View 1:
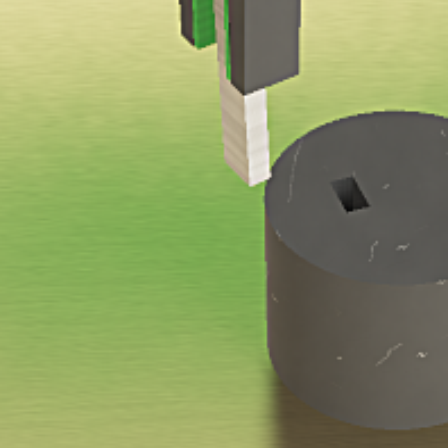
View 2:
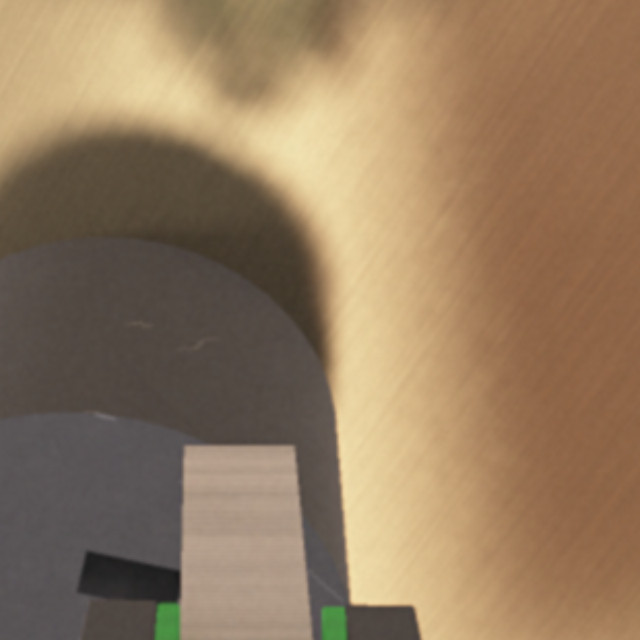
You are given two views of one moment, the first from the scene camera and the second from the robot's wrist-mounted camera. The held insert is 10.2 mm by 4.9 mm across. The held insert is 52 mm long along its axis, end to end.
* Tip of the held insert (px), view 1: [247, 171]
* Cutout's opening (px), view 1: [349, 194]
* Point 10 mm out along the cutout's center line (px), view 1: [350, 157]
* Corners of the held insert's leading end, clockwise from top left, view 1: [228, 163], [244, 156], [267, 179], [250, 186]
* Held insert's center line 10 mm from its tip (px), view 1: [245, 133]
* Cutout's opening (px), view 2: [132, 582]
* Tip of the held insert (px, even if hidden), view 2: [239, 465]
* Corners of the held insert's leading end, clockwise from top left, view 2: [189, 447], [288, 447], [287, 483], [190, 484]
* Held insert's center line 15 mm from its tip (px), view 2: [242, 559]
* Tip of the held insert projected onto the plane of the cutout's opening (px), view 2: [240, 425]
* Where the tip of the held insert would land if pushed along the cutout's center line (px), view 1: [248, 197]

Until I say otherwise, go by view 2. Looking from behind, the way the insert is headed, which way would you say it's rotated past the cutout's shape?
Counterclockwise.

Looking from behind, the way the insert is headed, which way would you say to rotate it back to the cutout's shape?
Clockwise.

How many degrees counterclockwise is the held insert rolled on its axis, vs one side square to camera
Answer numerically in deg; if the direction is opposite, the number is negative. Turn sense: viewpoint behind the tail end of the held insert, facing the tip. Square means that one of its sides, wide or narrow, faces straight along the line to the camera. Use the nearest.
-2.1

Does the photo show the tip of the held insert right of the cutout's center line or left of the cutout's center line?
Right

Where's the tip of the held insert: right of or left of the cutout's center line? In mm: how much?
9.5 mm right

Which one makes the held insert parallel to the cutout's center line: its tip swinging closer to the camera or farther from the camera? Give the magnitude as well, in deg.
1.1° closer

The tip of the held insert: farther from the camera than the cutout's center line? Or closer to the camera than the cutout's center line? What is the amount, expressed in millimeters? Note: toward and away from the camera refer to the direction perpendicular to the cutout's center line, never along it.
19.2 mm closer

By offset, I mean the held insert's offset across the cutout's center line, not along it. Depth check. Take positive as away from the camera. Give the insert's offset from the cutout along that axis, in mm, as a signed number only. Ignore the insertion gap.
-19.2
